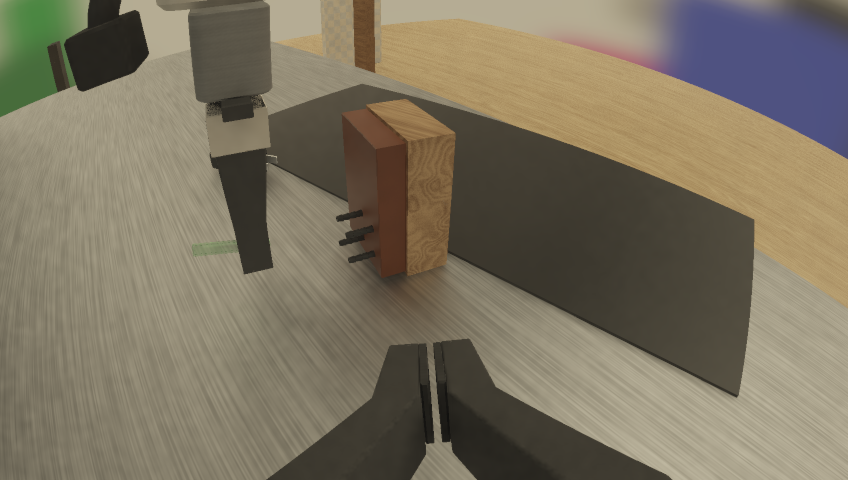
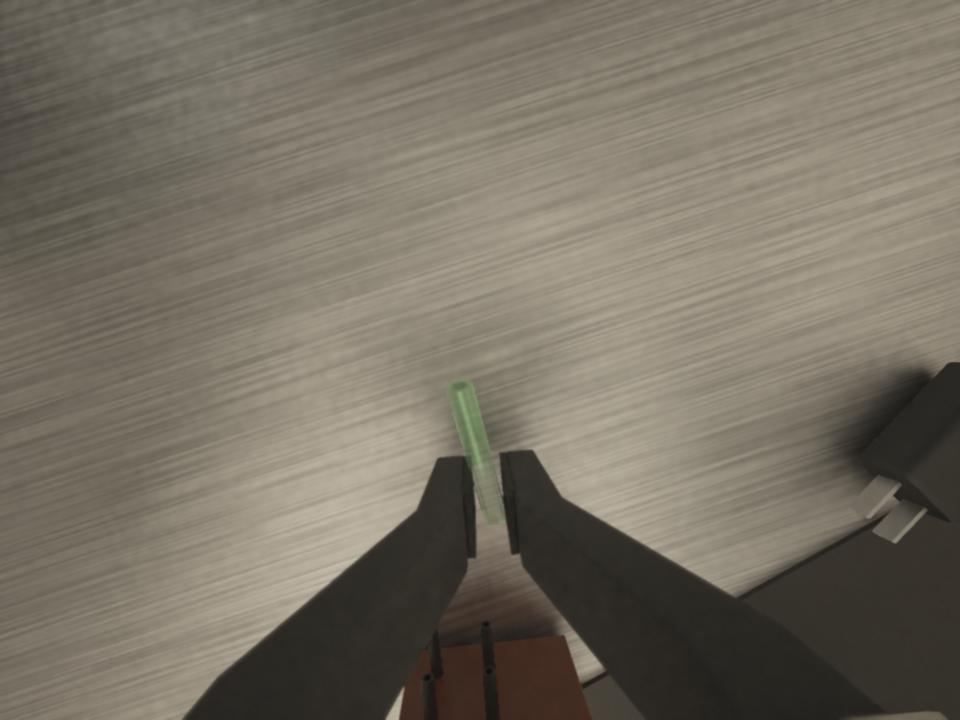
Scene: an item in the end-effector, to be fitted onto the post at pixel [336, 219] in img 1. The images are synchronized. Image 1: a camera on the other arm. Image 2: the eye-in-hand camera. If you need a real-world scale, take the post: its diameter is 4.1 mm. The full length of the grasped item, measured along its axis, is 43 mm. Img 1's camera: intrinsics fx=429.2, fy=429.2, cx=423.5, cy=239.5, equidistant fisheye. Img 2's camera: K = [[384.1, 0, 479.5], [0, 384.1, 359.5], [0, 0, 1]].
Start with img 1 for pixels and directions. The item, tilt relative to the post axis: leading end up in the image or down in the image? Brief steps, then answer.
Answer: Leading end at (268, 243)
30 mm back along its center line: (216, 248)
If it were straight, that would be at (217, 256)
The difference has a component of 8.8 px up in the image
At about 1.86 px/mm, that's 8.8 / 1.86 = 4.7 mm
Its rear end leans asin(4.7 / 30) = 9° that way, so its leading end points down in the image
So: down

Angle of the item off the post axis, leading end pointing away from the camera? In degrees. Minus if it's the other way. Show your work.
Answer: If it were straight, the item would be seen about 88° from end-on
It's seen about 71° from end-on
Its rear end leans 88 - 71 = 17° towards the camera, so its leading end points away from the camera
So: 17

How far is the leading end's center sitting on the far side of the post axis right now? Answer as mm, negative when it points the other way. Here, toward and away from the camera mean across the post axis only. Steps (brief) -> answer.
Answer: Img 1: leading end at (268, 243), post at (336, 219)
Img 2: leading end at (495, 516), post at (489, 671)
Let g be the gap along the axis, d the offset away from img 1's camera, and s the offset downward in img 1
s ≈ 3.4 mm
In img 1 it looks 40.5 mm out along the axis: 0.98 g + 0.2 d = 40.5
In img 2 it looks 5.7 mm across the axis (right is positive): 0.83 d - 0.56 s = 5.7
Solving: g = 39.5 mm, d = 9.2 mm
So: 9.2
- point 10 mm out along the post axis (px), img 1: (319, 223)
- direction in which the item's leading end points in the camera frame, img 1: [0.76, -0.08, 0.64]
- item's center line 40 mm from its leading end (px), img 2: (462, 396)
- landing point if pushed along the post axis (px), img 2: (506, 645)
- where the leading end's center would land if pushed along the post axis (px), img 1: (335, 225)

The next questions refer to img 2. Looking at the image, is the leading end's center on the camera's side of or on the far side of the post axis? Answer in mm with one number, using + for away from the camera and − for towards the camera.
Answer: 8.0

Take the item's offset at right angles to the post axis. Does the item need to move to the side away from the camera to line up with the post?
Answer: No
